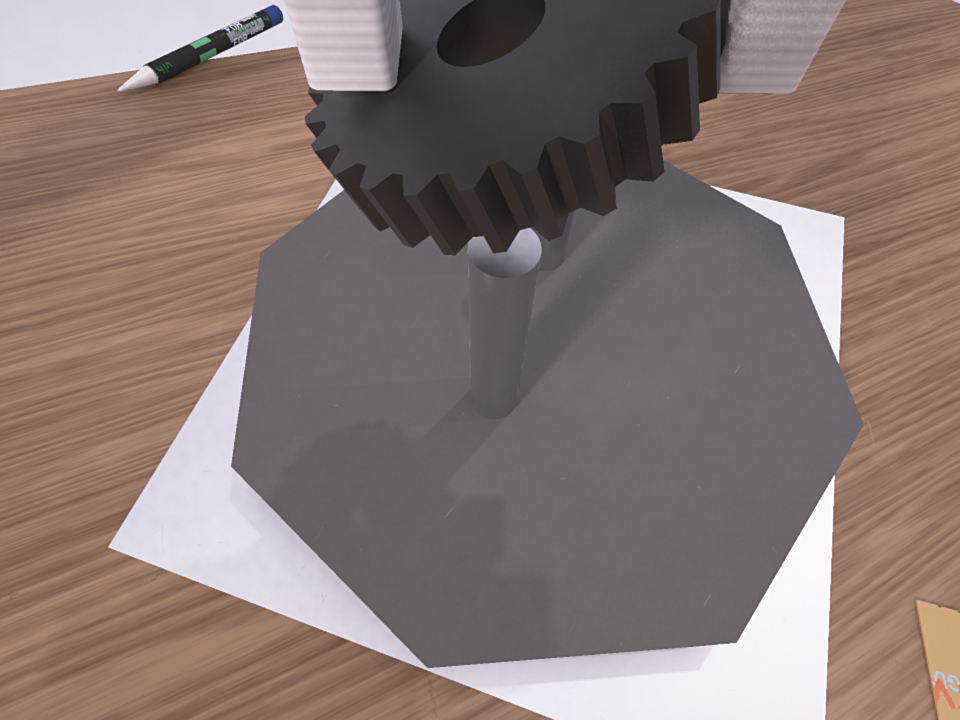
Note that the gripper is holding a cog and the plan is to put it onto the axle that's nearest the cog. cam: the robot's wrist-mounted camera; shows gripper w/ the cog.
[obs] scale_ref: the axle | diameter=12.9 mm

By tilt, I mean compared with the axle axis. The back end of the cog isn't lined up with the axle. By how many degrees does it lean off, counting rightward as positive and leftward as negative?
-21°
